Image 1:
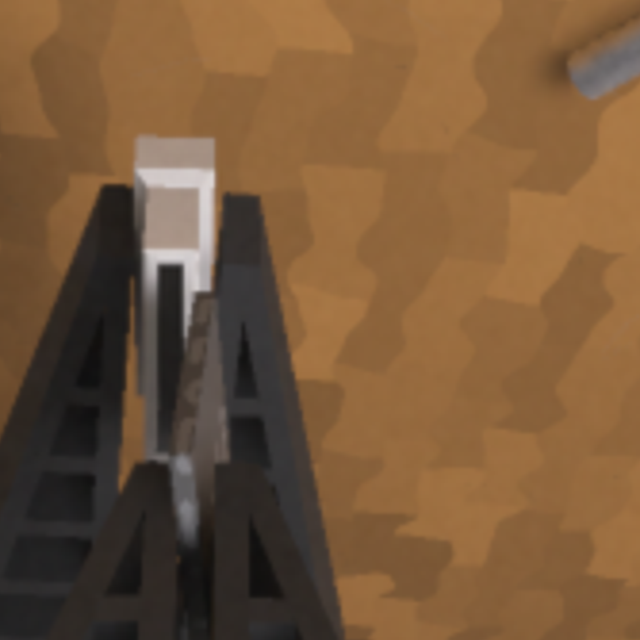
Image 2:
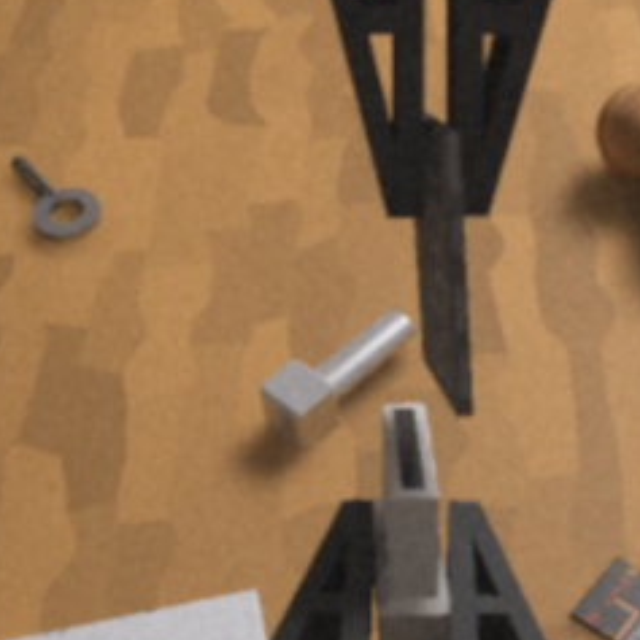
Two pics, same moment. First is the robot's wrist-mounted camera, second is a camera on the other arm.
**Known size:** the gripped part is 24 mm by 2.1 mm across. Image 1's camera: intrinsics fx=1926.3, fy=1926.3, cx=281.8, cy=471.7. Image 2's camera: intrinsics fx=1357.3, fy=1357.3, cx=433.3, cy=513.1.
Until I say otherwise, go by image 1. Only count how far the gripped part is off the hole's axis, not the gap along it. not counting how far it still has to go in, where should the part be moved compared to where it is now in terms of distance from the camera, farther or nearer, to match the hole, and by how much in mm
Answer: farther, 1 mm
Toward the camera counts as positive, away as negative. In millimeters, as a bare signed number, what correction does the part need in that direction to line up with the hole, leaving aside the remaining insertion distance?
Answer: -1
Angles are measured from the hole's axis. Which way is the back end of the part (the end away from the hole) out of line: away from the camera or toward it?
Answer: Toward it
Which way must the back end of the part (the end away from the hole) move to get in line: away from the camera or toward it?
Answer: Away from the camera
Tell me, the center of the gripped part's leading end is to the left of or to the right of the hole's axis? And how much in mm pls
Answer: Right, 5 mm
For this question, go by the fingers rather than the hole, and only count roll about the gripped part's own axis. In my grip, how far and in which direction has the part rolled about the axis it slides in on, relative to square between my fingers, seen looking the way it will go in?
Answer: 6° counterclockwise
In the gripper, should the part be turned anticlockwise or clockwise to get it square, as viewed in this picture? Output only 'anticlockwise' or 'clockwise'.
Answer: clockwise
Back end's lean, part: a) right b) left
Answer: b
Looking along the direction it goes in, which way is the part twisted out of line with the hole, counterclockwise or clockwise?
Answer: It's twisted 6° counterclockwise out of line.
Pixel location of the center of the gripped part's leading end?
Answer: [214, 391]
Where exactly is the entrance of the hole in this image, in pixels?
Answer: [169, 361]
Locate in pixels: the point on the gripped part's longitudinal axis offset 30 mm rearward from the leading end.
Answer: [193, 555]
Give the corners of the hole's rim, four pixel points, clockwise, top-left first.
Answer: [156, 262], [184, 263], [181, 453], [155, 453]
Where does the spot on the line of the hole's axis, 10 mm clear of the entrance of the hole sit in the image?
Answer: [167, 415]
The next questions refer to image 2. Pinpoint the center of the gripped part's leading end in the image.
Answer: [446, 387]
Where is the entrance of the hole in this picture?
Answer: [408, 446]
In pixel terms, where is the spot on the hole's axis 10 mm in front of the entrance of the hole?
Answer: [408, 370]
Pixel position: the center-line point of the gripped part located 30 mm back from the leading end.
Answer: [432, 137]
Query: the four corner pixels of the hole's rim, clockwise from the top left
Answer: [392, 407], [414, 407], [426, 489], [401, 490]
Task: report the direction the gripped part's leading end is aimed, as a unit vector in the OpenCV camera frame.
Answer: [0.06, 0.92, 0.39]
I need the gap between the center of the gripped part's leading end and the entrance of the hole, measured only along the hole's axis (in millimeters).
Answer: 7 mm
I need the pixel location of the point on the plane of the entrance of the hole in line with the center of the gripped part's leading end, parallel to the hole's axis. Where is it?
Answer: [446, 441]
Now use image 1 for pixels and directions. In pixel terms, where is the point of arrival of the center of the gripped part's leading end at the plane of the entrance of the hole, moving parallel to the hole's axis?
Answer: [214, 353]
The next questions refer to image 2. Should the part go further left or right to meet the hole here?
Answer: left
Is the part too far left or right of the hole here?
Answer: right
